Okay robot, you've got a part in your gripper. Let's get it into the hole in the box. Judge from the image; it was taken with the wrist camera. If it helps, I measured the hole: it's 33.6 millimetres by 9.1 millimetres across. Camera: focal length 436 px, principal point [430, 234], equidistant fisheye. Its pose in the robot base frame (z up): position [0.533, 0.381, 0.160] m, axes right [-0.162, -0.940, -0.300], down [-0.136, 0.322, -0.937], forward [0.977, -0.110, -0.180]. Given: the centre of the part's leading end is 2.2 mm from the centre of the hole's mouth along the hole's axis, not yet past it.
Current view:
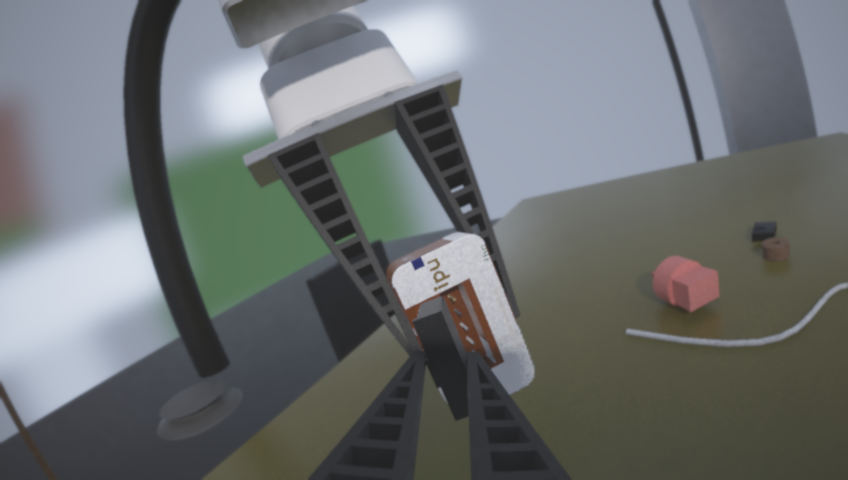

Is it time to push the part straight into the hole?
Not yet. Tilt the part's back end 15.6° right, pivoting on its leading end. Move the part 7.7 mm right and 3.5 mm up in the image. Then slide it straight in.
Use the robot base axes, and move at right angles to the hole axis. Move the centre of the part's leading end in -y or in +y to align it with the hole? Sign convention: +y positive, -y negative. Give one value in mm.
-8.4
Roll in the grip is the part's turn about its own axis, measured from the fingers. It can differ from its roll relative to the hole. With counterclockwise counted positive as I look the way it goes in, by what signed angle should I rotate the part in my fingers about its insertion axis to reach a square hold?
-22.7°
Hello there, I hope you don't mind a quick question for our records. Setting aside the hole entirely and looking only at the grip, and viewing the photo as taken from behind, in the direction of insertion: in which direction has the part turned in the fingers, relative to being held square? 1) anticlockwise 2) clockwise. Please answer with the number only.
1
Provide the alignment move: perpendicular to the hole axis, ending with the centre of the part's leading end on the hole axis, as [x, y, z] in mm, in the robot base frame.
[0.8, -8.4, 0.8]
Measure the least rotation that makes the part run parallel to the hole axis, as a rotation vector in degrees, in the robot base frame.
[1, -3, 15]
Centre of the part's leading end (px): [449, 343]
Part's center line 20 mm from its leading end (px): [448, 364]
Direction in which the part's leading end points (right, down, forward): [0.04, -0.08, 1.00]
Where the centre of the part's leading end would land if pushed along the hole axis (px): [447, 341]
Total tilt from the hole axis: 15.7°
